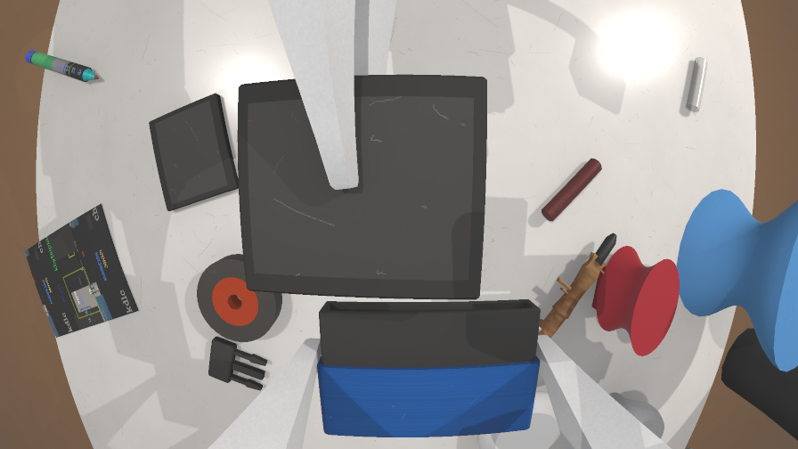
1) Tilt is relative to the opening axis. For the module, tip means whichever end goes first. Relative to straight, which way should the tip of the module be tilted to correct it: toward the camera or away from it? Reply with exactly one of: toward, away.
toward

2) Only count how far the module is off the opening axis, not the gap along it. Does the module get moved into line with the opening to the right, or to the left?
right

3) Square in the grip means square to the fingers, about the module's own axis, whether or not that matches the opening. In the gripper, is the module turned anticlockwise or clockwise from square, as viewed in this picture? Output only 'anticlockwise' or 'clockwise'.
anticlockwise

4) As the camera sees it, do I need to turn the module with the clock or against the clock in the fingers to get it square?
with

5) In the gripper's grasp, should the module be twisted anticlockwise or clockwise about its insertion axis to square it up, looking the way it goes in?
Clockwise

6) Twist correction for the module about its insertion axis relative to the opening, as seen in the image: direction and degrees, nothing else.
counterclockwise 2°

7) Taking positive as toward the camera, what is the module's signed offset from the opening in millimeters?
+13.1 mm

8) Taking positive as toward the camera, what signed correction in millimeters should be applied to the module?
-13.1 mm

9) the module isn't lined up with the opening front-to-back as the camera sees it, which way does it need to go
back, away from the camera
